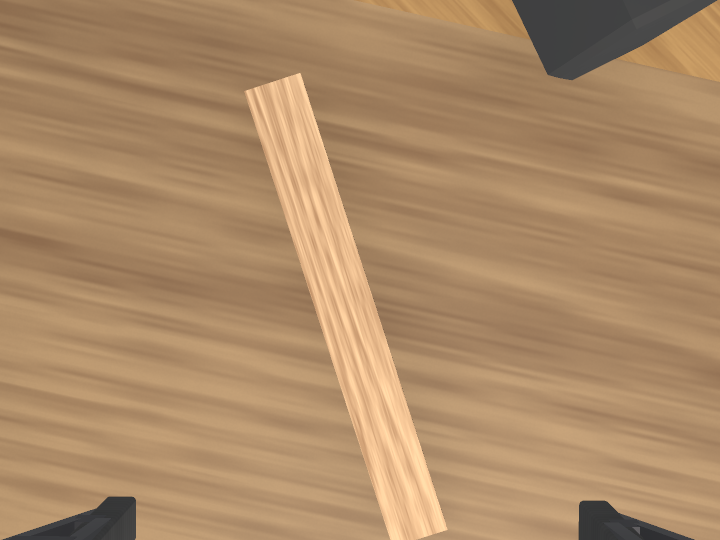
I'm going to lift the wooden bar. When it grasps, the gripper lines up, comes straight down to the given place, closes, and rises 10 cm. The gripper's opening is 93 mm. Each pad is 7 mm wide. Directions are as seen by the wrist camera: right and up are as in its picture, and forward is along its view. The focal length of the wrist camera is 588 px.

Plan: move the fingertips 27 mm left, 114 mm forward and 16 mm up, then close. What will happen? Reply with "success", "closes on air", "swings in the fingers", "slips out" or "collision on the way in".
success

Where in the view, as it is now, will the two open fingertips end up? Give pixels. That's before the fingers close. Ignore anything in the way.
(176, 358) and (405, 360)

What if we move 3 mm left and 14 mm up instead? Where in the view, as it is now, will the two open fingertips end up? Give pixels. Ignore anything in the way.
(121, 451) and (562, 455)

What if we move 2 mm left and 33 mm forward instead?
(174, 466) and (523, 469)
